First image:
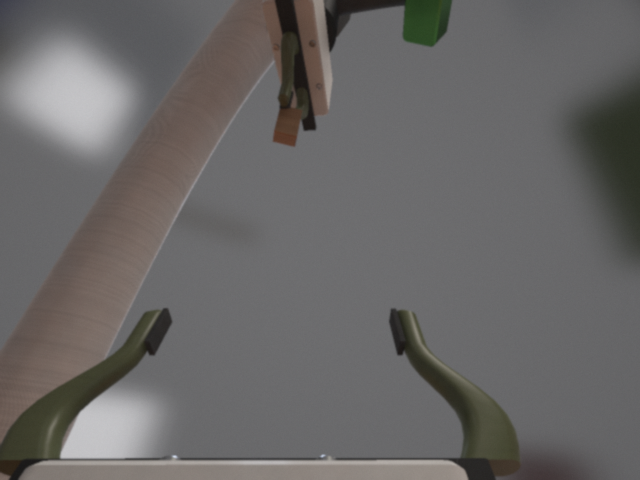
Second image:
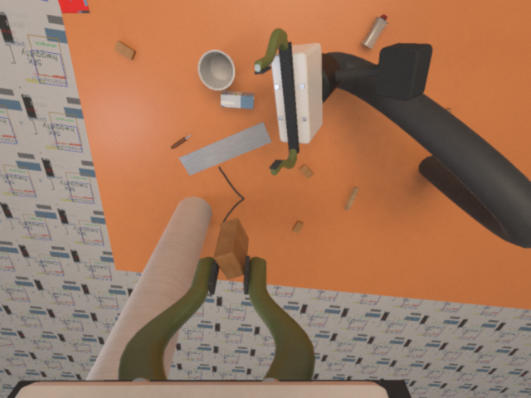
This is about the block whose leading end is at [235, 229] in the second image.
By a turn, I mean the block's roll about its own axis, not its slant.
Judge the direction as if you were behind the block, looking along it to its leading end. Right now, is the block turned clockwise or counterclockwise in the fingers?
Counterclockwise
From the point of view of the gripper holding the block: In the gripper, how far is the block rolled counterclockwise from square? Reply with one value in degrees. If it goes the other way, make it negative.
21.0
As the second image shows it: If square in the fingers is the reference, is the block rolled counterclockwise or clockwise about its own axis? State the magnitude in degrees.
21.0° counterclockwise
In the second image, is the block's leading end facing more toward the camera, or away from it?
Away
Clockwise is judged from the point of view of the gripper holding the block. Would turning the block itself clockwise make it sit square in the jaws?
Yes
